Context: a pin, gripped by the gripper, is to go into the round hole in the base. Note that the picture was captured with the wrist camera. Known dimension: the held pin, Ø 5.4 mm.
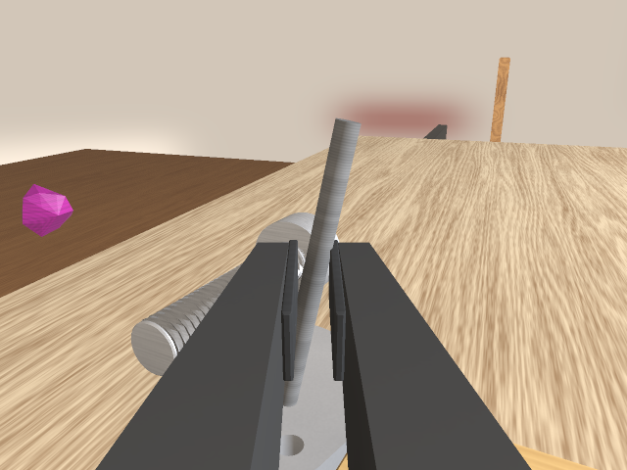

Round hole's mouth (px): (289, 445)
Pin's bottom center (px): (286, 399)
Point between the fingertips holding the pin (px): (313, 267)
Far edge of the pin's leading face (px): (286, 392)
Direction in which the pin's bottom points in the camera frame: [-0.20, 0.93, 0.30]
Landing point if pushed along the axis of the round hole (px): (287, 417)
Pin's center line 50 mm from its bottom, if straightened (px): (282, 205)
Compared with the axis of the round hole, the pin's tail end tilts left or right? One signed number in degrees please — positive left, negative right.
-12
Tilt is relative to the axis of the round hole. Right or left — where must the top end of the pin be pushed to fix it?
It must be pushed to the left.
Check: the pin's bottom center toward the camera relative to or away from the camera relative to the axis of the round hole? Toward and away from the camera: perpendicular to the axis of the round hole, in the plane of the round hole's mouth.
Away
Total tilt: 12 deg
